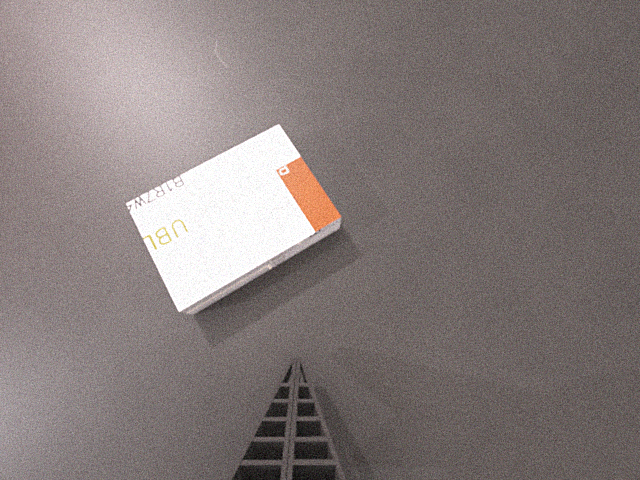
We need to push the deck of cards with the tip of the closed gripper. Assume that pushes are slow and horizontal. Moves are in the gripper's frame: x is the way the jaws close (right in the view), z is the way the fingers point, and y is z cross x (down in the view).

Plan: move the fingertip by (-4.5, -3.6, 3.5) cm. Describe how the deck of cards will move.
It slides, and turns clockwise by about 25° (seen from above).
